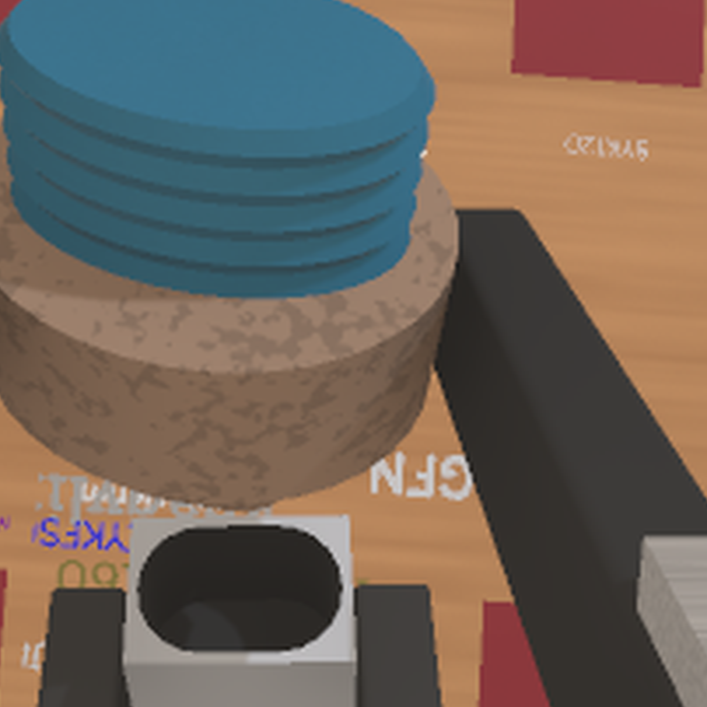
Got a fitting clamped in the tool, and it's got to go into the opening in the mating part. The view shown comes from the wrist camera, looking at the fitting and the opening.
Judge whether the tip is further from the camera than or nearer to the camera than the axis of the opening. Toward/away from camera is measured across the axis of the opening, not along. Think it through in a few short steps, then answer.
Tip at (202, 447), opening at (239, 587)
Gap along the axis ≈ 26.6 mm
Pushed straight in, it lands at (212, 538)
Its miss has a component of 51.7 px further from the camera
Scale that way ≈ 6.24 px/mm
Offset = 51.7 / 6.24 = 8.3 mm
So: further
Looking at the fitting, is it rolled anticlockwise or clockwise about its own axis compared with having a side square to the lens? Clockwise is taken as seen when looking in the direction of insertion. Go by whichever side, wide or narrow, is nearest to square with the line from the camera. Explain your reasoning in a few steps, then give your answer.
Across its tip, its midline runs from (106, 430) to (300, 465)
Square to the camera, that would run from (104, 445) to (301, 449)
So it's rolled about 10° clockwise
So: clockwise
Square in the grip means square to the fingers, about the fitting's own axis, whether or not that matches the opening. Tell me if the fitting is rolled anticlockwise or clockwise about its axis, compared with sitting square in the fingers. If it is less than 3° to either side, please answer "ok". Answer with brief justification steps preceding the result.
Across its tip, its midline runs from (106, 430) to (300, 465)
Square in the fingers, that would run from (104, 445) to (301, 449)
So it's rolled about 10° clockwise
So: clockwise
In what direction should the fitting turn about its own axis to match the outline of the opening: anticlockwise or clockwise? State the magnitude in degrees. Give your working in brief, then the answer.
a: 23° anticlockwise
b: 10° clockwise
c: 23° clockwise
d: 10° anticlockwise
Across its tip, its midline runs from (106, 430) to (300, 465)
Matched to the opening, that would run from (104, 445) to (301, 449)
So it's rolled about 10° clockwise
So: d
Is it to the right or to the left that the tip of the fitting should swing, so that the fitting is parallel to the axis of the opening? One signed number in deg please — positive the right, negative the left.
4
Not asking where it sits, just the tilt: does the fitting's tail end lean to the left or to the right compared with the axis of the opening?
right
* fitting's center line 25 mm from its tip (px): (205, 346)
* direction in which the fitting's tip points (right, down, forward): [-0.03, 0.72, 0.70]
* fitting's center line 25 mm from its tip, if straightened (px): (192, 346)
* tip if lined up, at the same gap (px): (232, 498)
